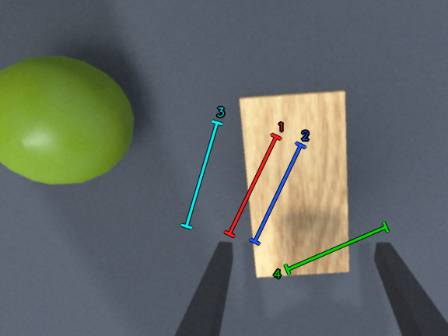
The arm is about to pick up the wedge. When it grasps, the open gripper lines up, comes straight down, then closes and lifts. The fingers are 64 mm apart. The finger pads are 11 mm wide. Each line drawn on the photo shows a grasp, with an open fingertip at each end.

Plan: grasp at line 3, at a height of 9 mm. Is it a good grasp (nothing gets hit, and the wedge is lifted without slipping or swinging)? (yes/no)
no
